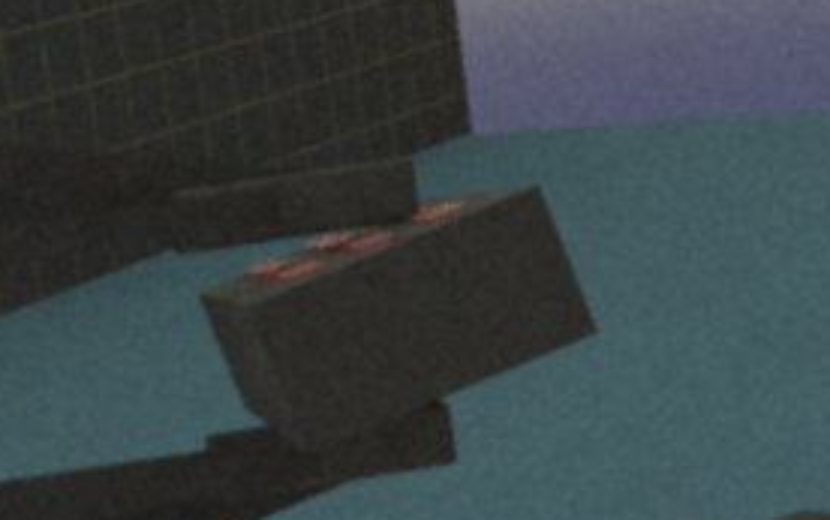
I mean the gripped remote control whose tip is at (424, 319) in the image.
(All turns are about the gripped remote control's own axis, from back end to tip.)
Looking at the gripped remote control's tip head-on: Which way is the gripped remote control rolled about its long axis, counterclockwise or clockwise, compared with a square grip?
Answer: Counterclockwise
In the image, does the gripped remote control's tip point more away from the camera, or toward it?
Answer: Toward
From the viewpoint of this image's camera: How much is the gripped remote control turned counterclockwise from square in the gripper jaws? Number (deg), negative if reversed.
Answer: 14
